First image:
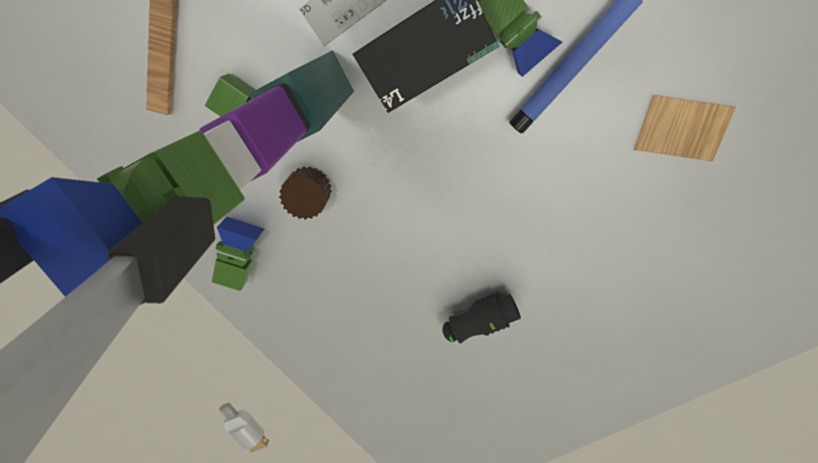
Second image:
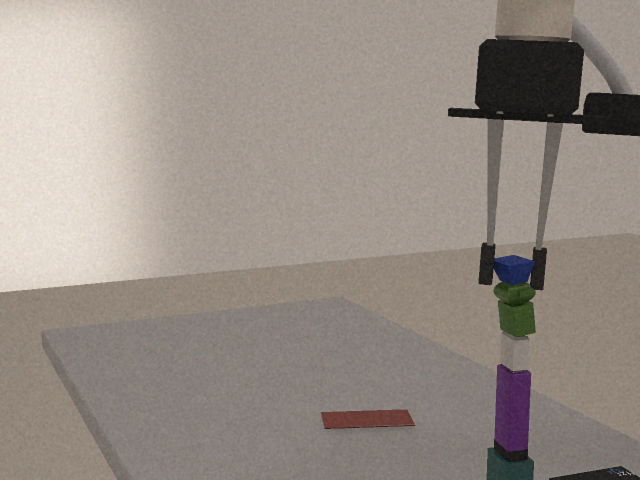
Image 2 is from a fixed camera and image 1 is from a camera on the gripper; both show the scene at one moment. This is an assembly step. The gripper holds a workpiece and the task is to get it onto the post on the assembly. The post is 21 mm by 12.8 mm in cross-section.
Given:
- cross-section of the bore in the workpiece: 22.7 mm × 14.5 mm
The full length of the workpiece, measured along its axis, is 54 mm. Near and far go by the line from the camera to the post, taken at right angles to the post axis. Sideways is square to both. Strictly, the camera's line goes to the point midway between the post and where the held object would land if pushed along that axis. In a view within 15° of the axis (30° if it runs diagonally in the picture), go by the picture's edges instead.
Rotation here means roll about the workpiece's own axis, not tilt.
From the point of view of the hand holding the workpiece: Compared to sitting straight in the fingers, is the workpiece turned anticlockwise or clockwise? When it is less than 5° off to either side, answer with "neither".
anticlockwise

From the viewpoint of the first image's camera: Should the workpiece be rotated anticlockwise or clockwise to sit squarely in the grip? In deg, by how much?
30° clockwise

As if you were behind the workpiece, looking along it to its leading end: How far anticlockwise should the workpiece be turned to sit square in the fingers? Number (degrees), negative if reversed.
-30
